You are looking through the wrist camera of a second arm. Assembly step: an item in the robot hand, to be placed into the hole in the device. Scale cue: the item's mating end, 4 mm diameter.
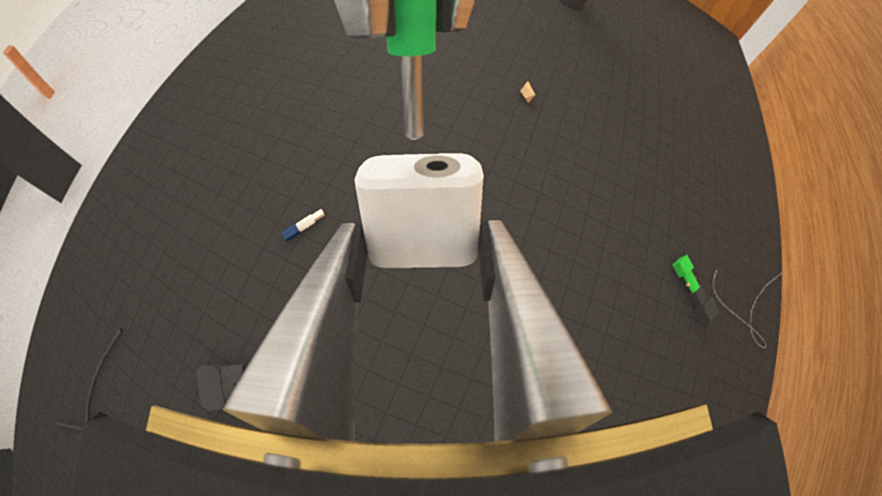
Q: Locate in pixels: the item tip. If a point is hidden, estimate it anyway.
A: (414, 136)

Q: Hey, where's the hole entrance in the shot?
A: (437, 165)

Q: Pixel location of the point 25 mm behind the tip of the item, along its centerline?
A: (410, 12)

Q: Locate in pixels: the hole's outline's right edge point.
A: (448, 165)

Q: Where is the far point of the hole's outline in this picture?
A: (436, 160)

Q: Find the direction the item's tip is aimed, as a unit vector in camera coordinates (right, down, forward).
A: [-0.01, 0.67, 0.74]

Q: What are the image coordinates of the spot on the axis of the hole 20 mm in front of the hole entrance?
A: (435, 68)

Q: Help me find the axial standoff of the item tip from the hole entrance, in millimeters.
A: 5.8 mm

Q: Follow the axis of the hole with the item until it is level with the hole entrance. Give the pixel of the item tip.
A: (415, 161)

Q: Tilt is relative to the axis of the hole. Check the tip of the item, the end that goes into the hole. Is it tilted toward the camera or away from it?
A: Away from it

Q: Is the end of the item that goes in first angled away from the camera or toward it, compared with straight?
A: away

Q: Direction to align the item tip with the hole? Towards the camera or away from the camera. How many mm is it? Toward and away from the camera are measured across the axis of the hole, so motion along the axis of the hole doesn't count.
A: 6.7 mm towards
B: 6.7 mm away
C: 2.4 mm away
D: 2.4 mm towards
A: D

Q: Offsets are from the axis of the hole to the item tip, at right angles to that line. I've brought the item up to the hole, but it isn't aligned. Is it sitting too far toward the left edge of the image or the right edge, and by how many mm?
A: The left edge, 4.3 mm

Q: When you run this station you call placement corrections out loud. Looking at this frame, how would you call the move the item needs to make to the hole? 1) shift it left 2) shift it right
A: 2

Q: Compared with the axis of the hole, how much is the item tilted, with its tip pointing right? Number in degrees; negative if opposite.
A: -1
